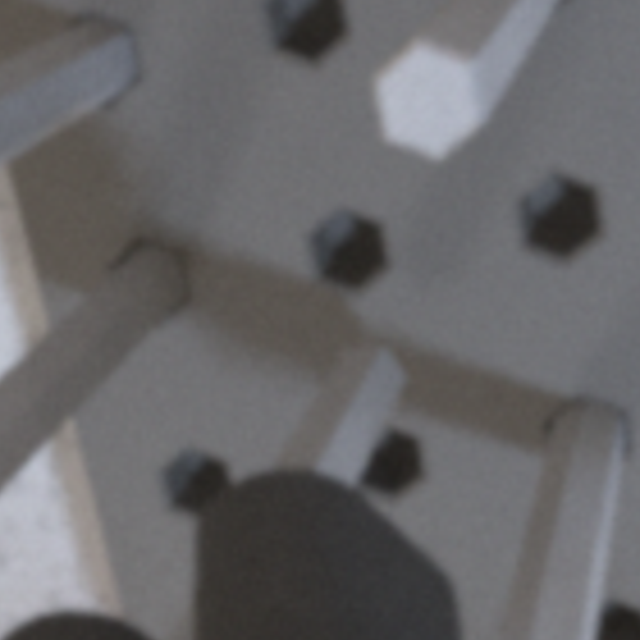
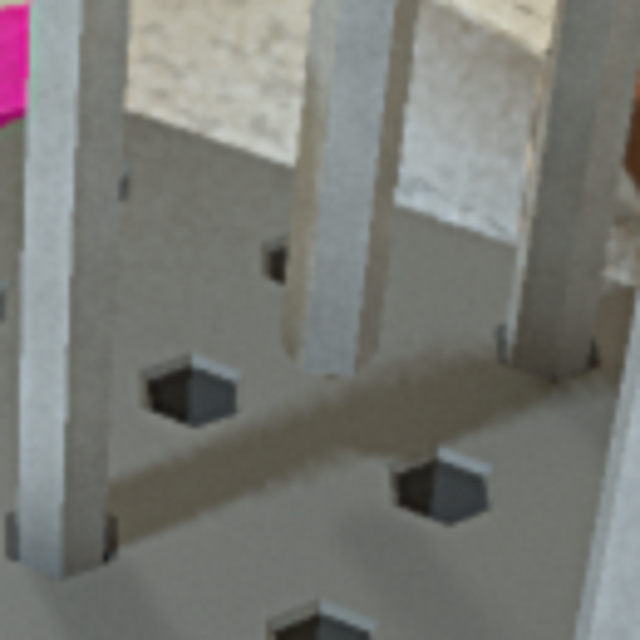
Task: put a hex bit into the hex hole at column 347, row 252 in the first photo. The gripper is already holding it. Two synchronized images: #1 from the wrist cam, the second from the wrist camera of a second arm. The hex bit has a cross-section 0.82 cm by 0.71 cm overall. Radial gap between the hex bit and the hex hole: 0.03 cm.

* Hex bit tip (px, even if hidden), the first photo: (368, 377)
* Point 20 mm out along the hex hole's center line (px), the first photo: (310, 303)
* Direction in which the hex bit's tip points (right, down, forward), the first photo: [0.24, -0.47, 0.85]
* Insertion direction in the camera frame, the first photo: [0.24, -0.47, 0.85]
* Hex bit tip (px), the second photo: (328, 352)
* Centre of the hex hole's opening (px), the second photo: (443, 485)
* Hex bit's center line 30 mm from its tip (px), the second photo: (360, 45)
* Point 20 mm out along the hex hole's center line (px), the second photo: (469, 297)
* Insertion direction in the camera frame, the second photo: [-0.12, 0.80, 0.59]
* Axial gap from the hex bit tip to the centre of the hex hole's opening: 11 mm
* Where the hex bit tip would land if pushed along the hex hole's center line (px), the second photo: (317, 458)
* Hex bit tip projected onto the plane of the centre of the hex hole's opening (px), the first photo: (386, 345)
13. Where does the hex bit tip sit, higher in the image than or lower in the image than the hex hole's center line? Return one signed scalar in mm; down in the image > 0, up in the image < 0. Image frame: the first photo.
10
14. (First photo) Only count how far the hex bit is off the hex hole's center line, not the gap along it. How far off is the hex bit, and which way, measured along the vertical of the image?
10 mm toward the bottom
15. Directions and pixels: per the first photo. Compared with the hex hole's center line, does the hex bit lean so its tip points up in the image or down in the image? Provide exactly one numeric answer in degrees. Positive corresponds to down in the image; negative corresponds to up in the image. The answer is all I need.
0.0
